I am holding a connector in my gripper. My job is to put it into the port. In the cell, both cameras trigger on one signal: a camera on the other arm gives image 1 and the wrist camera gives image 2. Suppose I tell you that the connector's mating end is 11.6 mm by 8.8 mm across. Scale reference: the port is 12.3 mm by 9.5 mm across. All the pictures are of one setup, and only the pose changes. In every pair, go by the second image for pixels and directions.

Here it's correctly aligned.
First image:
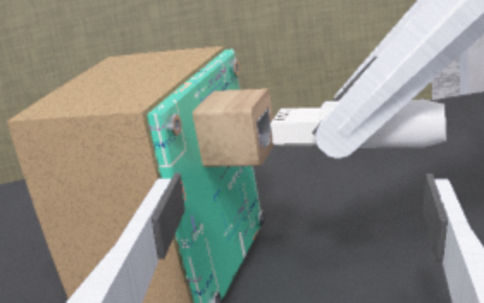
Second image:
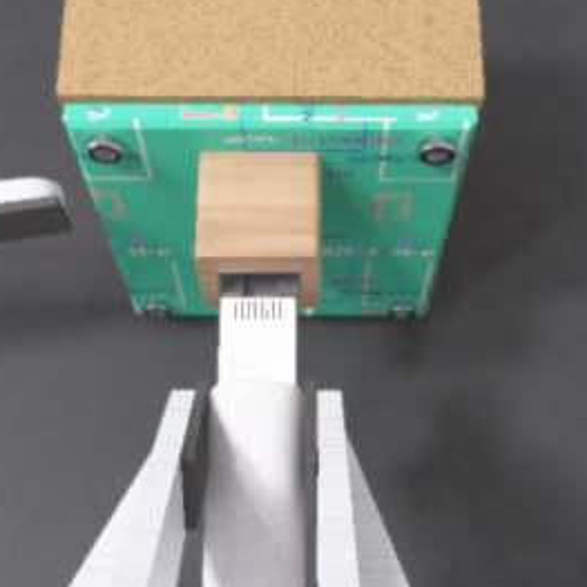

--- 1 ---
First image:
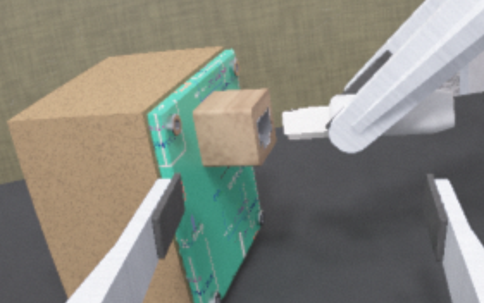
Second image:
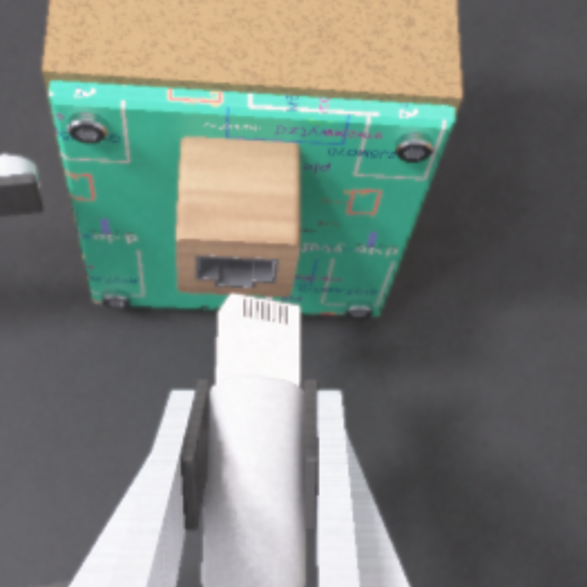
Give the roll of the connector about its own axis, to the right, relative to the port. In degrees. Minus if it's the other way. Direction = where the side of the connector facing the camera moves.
+16
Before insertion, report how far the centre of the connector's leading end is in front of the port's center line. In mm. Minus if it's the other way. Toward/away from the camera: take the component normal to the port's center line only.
-0.2
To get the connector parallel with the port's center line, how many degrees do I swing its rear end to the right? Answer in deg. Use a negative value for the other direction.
0
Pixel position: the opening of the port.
(236, 269)

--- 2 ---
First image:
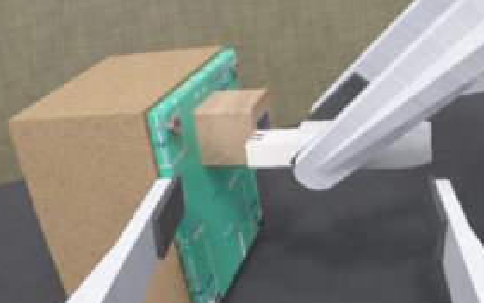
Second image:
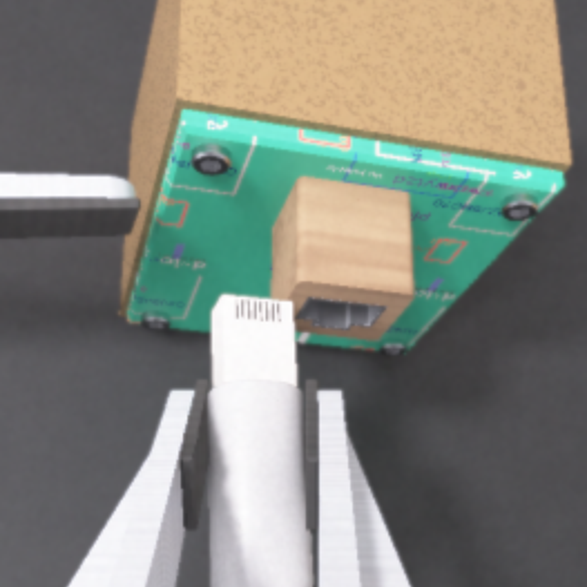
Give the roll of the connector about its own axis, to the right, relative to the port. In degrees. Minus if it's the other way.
+4
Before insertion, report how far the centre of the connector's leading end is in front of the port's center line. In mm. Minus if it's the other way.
+3.2
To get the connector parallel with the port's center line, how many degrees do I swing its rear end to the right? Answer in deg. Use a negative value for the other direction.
-3
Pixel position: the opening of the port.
(340, 312)
